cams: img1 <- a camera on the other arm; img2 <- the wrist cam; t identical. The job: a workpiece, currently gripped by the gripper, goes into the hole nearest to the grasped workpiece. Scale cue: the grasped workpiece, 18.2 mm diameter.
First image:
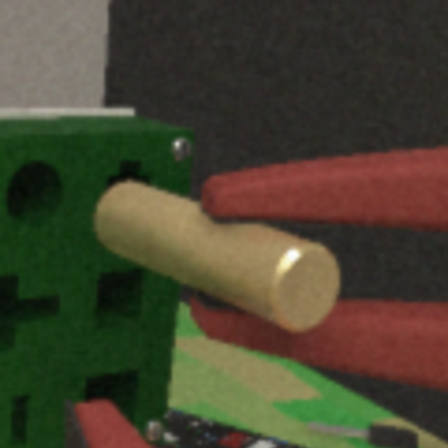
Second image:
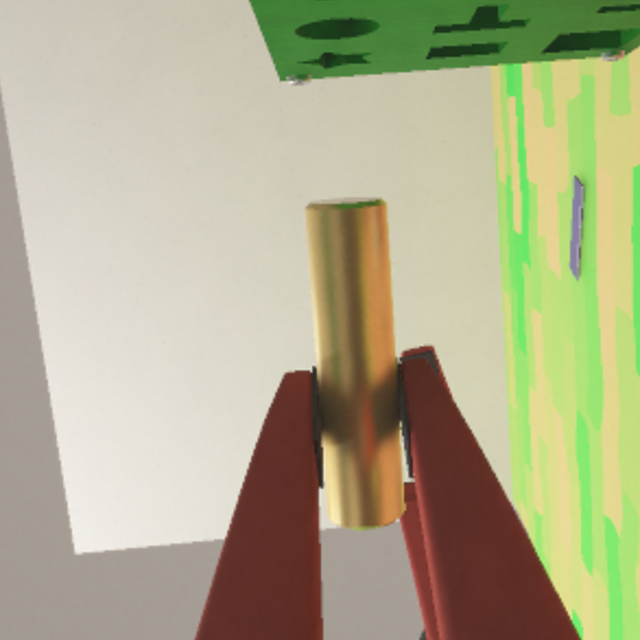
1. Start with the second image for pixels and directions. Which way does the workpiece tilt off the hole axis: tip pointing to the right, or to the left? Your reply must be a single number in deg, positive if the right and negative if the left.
+1.2
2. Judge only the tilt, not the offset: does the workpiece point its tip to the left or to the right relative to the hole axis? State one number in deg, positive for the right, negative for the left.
+1.2
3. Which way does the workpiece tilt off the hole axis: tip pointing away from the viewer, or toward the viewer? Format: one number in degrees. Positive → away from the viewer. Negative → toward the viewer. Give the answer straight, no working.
-7.0
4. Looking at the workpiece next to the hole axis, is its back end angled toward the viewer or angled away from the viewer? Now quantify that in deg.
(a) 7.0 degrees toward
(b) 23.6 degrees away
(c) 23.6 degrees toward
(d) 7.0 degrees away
d
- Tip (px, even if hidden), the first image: (124, 217)
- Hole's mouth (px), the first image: (34, 194)
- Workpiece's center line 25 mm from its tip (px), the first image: (179, 238)
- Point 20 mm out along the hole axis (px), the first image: (77, 209)
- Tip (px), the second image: (345, 200)
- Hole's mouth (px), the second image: (337, 29)
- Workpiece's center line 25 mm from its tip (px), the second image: (352, 312)
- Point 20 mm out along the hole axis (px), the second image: (345, 121)
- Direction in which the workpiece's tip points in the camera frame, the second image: [-0.06, -0.98, -0.18]
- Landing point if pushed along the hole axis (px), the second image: (330, 27)
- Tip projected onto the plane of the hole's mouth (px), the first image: (40, 188)
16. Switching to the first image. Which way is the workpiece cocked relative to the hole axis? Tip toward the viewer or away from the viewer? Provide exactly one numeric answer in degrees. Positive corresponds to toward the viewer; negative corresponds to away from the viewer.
-7.0
